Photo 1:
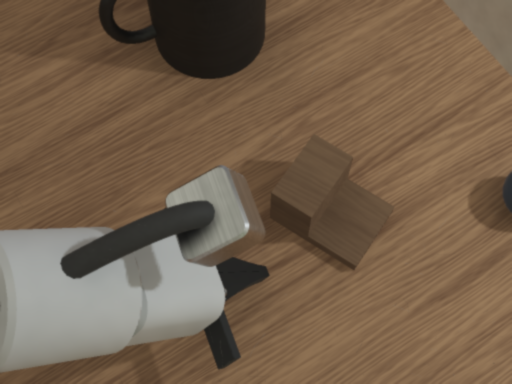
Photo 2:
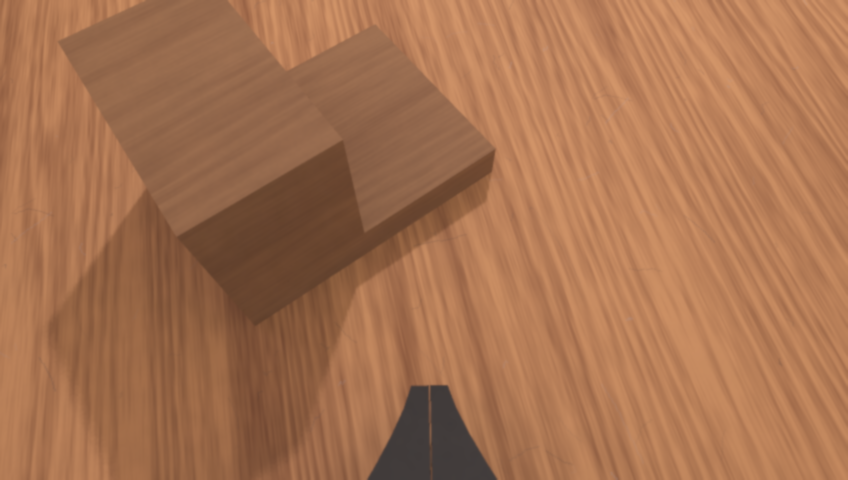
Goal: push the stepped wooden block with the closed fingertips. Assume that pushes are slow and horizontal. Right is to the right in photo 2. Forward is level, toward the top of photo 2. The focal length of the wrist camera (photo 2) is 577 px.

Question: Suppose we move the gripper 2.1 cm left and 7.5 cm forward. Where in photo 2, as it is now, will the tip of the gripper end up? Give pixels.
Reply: (348, 108)

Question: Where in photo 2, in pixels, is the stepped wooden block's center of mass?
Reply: (266, 152)

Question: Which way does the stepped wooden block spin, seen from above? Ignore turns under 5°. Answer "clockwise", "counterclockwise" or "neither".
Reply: counterclockwise

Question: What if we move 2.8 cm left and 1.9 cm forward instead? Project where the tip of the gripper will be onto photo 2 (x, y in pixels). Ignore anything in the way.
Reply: (302, 311)

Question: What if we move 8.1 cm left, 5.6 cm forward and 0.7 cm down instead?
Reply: (115, 187)

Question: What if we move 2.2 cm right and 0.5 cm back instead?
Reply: (542, 428)

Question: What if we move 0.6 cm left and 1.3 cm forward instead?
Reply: (400, 340)
